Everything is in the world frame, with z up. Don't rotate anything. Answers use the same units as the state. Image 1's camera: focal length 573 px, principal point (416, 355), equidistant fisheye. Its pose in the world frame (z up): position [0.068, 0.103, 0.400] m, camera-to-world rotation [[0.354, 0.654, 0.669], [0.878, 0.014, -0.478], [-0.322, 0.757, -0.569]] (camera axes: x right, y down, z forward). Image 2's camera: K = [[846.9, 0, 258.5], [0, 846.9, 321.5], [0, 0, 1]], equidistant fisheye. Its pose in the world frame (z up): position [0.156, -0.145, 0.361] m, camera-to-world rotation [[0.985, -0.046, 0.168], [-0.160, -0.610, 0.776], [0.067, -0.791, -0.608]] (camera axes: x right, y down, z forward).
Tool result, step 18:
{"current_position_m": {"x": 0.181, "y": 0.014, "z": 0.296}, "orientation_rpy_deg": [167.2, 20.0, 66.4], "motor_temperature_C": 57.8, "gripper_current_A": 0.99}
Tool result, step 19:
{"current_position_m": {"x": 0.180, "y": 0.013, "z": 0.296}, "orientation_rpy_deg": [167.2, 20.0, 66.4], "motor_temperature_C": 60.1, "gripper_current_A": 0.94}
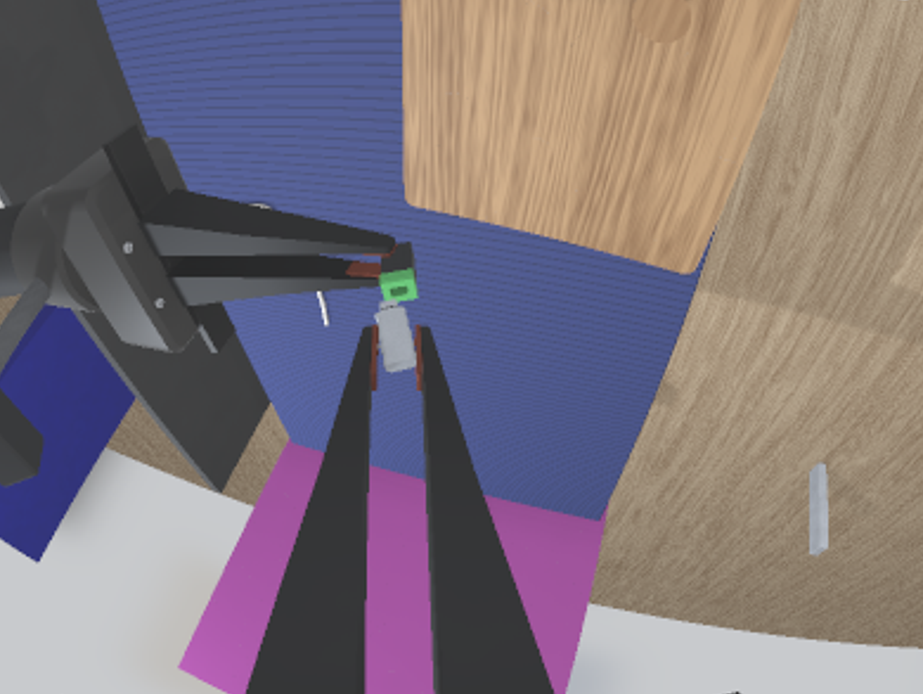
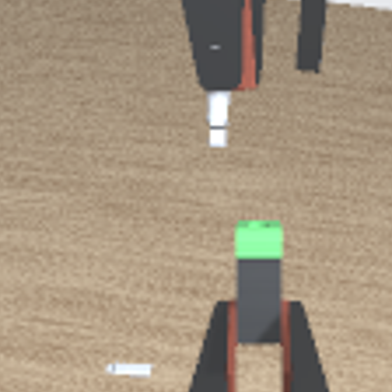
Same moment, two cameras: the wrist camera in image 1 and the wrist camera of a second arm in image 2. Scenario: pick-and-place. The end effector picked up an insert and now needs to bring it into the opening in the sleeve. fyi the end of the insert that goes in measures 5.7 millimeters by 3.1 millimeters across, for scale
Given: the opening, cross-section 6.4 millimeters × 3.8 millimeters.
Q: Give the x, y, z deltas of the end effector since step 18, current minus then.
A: {"x": -0.001, "y": -0.001, "z": 0.000}
